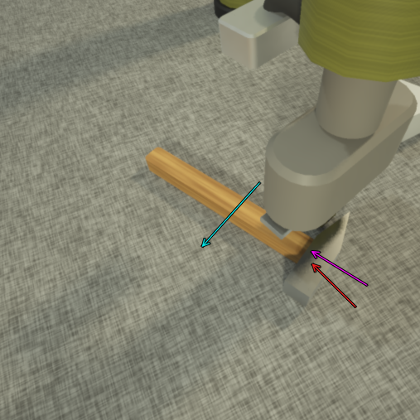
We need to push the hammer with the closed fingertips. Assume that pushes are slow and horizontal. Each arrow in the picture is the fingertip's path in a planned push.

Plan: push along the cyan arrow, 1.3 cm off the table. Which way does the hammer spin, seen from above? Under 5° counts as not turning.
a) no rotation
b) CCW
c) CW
b
